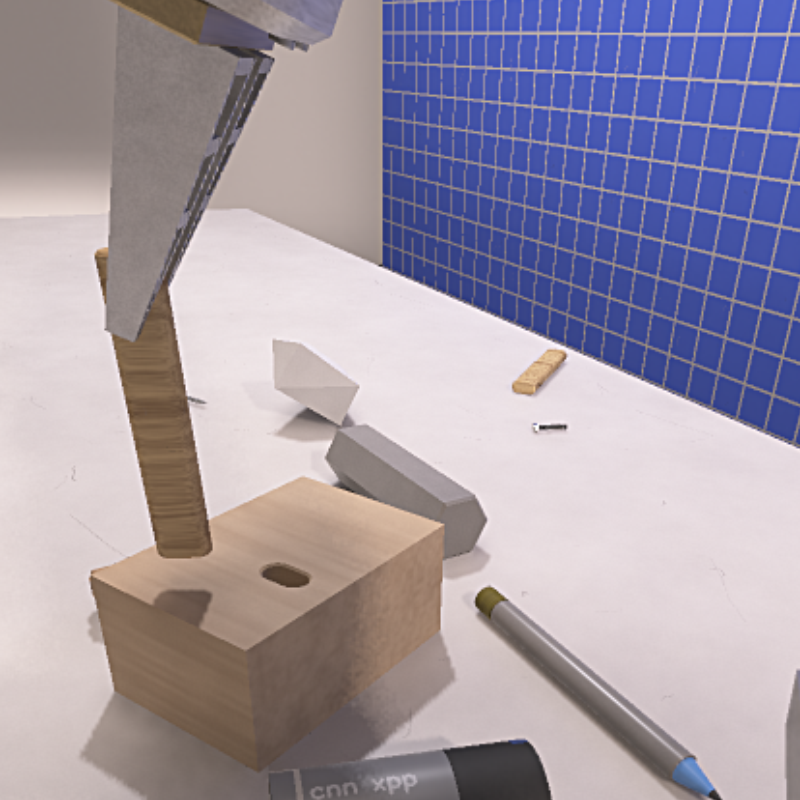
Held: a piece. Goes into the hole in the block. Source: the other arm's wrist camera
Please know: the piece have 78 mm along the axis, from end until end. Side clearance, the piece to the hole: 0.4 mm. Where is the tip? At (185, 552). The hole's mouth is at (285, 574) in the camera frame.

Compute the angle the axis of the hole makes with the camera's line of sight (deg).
60
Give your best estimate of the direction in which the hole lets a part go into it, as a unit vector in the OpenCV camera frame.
[-0.04, 0.85, 0.53]
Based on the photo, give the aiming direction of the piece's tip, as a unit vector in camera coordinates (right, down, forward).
[0.00, 0.83, 0.55]
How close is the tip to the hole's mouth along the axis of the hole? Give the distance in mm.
9.5 mm
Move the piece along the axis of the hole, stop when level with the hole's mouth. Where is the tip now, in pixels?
(190, 582)
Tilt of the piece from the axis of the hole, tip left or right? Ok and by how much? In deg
2° right
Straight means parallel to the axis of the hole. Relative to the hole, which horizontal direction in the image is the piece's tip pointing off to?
Right
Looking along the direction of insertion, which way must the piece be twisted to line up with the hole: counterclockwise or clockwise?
clockwise
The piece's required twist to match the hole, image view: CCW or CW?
CW
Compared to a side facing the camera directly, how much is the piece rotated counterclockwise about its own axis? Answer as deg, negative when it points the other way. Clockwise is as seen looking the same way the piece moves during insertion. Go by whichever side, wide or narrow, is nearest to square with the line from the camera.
-16
